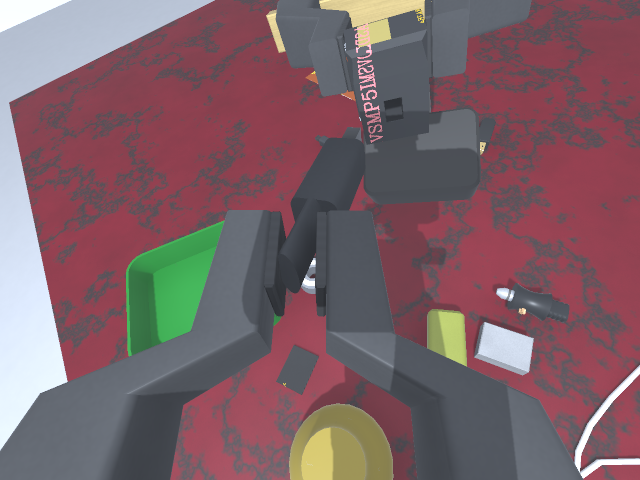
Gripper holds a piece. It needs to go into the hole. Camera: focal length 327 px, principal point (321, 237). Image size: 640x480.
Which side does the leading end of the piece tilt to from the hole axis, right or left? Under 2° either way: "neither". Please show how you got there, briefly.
Leading end at (354, 136)
30 mm back along its center line: (320, 208)
If it were straight, that would be at (360, 229)
The difference has a component of 34.8 px left
At about 4.5 px/mm, that's 34.8 / 4.5 = 7.7 mm
Its rear end leans asin(7.7 / 30) = 15° that way, so its leading end points right
So: Right

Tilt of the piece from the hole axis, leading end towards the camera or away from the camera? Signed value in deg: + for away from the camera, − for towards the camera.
14

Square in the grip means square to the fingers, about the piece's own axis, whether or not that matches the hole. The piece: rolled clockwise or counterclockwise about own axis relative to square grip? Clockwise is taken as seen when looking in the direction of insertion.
Counterclockwise

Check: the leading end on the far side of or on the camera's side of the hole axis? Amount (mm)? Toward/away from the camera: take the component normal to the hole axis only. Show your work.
Leading end at (354, 136), hole at (393, 110)
Gap along the axis ≈ 1.2 mm
Pushed straight in, it lands at (354, 133)
Its miss has a component of 16.6 px away from the camera
Scale that way ≈ 3.04 px/mm
Offset = 16.6 / 3.04 = 5.5 mm
So: Far side, 5.5 mm

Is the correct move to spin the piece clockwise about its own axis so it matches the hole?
No

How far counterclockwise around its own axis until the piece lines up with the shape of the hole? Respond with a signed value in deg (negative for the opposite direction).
6
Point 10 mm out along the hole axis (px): (398, 137)
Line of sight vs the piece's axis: 33°
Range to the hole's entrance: 9.1 cm
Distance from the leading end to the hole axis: 12.1 mm
